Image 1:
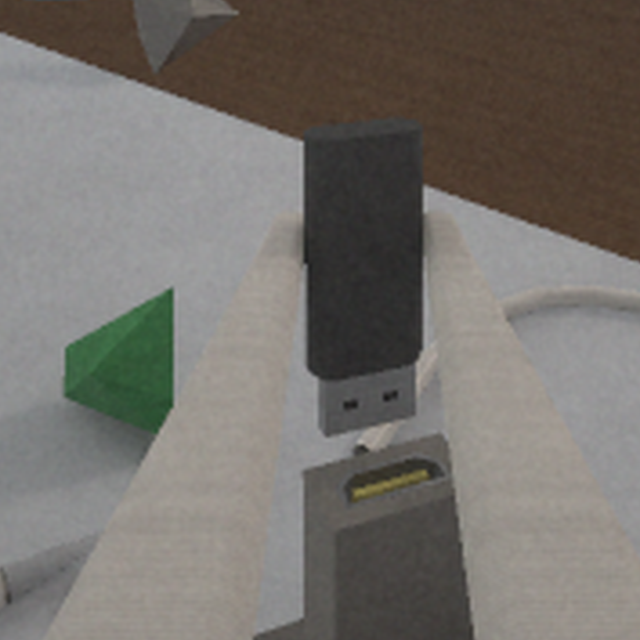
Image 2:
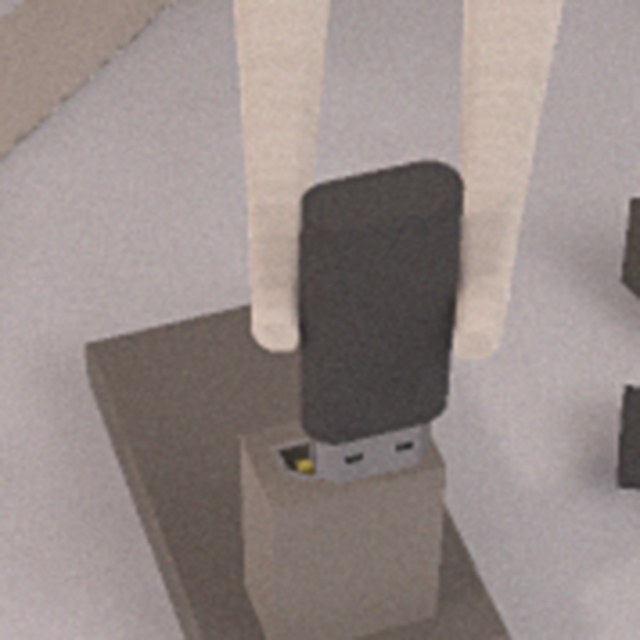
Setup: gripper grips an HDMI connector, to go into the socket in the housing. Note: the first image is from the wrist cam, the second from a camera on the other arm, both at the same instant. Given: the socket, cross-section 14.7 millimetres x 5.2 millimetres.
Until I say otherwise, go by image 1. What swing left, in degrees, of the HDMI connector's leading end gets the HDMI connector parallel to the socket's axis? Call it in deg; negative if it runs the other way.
0

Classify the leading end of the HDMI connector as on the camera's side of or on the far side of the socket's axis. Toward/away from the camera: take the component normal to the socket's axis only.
far side

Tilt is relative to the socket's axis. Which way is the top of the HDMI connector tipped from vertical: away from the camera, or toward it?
away

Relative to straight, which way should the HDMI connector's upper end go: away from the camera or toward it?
Its upper end should go toward the camera.

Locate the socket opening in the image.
[391, 477]

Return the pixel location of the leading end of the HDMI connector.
[365, 419]

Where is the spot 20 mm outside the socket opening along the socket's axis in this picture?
[392, 347]

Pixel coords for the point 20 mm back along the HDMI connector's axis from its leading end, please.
[364, 289]

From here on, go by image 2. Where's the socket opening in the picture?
[342, 450]

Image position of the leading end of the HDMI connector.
[371, 461]

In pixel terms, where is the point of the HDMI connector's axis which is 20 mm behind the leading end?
[376, 349]

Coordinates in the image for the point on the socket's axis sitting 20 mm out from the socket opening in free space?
[344, 335]

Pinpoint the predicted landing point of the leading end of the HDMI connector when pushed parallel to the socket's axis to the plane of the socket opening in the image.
[371, 488]

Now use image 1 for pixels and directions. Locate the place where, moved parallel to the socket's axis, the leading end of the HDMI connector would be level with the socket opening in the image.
[365, 450]

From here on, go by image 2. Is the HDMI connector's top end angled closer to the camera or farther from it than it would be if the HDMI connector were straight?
It's angled closer to the camera.

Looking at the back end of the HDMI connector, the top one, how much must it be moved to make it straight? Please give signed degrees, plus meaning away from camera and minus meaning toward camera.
+3°
